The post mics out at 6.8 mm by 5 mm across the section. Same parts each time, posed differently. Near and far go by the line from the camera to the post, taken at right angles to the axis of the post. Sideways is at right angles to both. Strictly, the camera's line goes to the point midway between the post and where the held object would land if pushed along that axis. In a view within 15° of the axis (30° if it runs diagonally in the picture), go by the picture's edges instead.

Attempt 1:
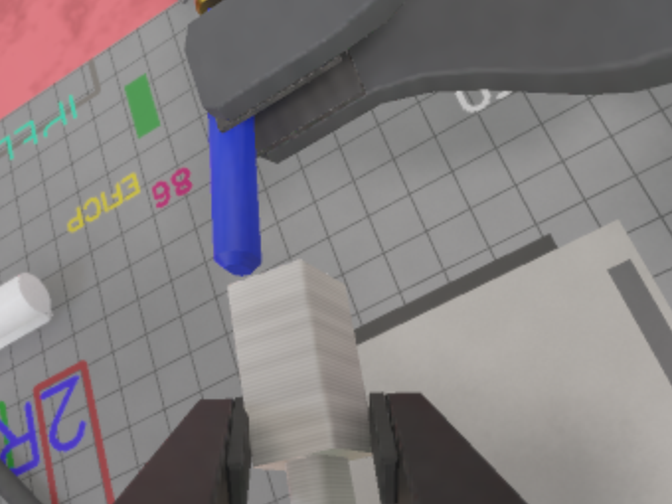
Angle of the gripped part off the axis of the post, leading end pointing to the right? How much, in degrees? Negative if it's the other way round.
-5

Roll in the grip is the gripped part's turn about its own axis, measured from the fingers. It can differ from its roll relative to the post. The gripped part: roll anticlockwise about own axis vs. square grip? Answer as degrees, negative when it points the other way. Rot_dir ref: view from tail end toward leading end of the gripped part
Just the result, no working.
27

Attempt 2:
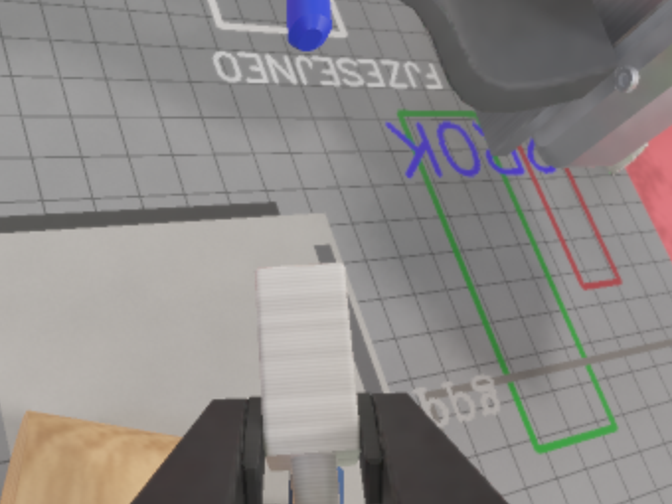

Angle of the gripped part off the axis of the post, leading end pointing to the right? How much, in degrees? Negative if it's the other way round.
-2

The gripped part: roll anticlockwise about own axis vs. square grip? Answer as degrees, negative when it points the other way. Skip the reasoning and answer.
0

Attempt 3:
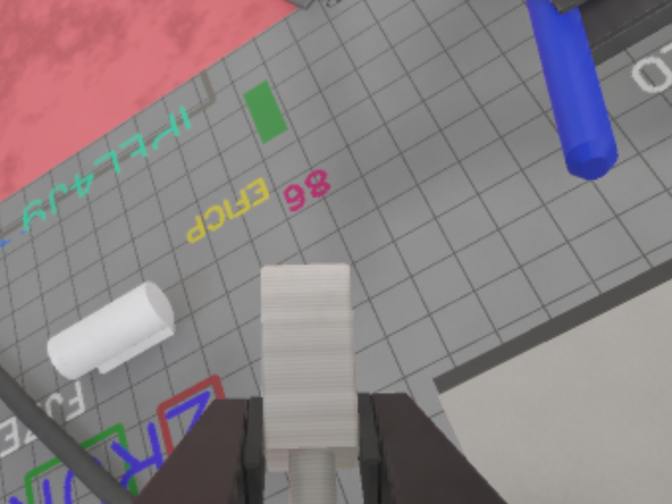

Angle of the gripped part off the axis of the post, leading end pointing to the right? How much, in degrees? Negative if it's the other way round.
3

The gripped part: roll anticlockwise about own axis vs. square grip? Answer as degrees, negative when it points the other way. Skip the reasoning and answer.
0

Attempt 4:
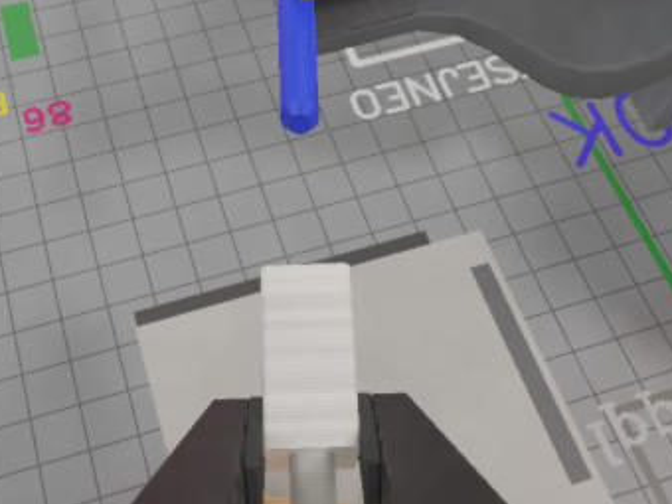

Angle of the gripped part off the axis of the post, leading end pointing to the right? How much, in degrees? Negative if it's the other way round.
0

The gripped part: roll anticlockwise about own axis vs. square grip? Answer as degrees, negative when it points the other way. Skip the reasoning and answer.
0

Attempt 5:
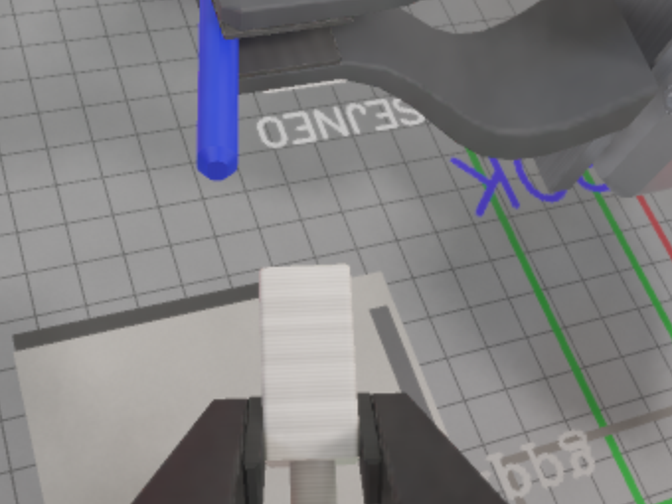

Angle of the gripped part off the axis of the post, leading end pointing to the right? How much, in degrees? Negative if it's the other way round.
-1

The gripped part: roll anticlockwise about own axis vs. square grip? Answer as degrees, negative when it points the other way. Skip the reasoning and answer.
0

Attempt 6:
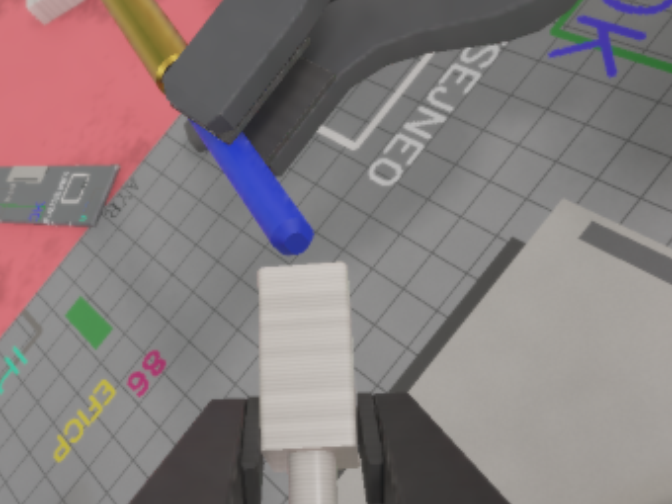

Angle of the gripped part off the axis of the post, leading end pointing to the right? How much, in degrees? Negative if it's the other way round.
29

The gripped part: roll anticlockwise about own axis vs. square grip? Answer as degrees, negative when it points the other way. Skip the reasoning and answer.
4
